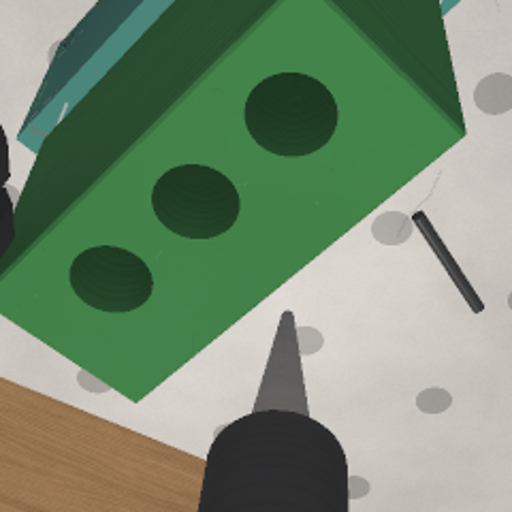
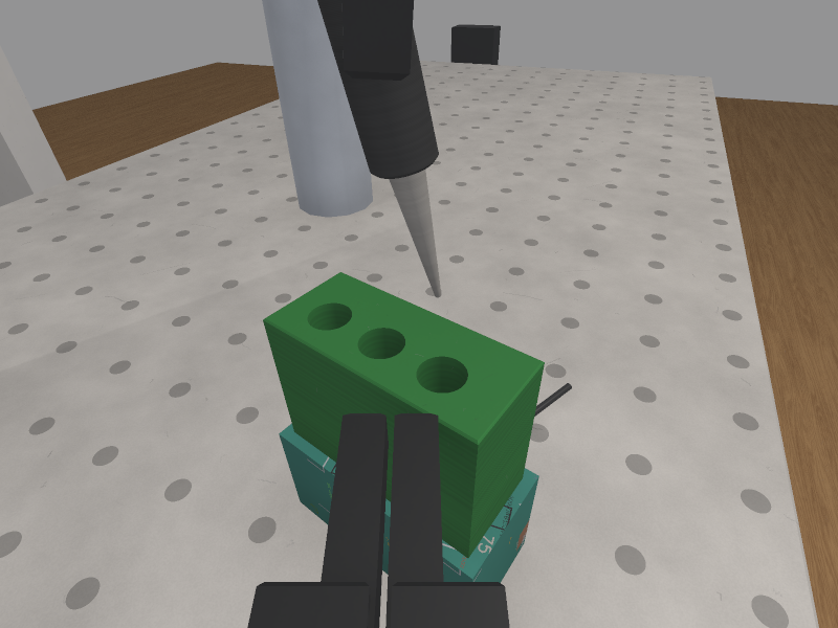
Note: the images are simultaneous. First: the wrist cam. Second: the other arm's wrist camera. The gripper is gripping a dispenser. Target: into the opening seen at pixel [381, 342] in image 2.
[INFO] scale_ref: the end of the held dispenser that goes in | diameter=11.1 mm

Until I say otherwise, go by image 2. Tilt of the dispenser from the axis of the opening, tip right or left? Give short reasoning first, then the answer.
Tip at (438, 295)
50 mm back along its center line: (401, 150)
If it were straight, that would be at (438, 143)
The difference has a component of 38.0 px left
At about 3.72 px/mm, that's 38.0 / 3.72 = 10.2 mm
Its rear end leans asin(10.2 / 50) = 12° that way, so its tip points right
Answer: right

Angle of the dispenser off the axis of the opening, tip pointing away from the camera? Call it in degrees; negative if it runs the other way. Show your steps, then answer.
If it were straight, the dispenser would be seen about 55° from end-on
It's seen about 54° from end-on
Its rear end leans 55 - 54 = 1° toward the camera, so its tip points away from the camera
Answer: +1

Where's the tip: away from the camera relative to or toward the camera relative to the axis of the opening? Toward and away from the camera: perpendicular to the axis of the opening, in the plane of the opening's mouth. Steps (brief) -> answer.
Image 2: tip at (438, 295), opening at (381, 342)
Image 1: tip at (287, 316), opening at (195, 202)
Let g be the gap along the axis, d the offset away from image 2's camera, and s the offset to the right in image 2
s ≈ 18.8 mm
In image 2 it looks 13.8 mm out along the axis: 0.76 g + 0.65 d - 0.05 s = 13.8
In image 1 it looks 19.3 mm across the axis (right is positive): 0.99 d + 0.13 s = 19.3
Solving: g = 4.8 mm, d = 17.0 mm
Answer: away
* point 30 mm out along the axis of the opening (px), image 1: (176, 313)
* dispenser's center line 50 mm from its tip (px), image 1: (275, 483)
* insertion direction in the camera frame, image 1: [0.00, -0.64, 0.77]
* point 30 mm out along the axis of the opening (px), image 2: (374, 259)
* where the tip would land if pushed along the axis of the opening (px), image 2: (438, 307)
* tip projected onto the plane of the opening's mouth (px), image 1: (288, 298)

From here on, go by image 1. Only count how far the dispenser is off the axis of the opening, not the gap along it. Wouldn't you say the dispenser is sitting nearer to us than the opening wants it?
No

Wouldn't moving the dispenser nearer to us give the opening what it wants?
Yes
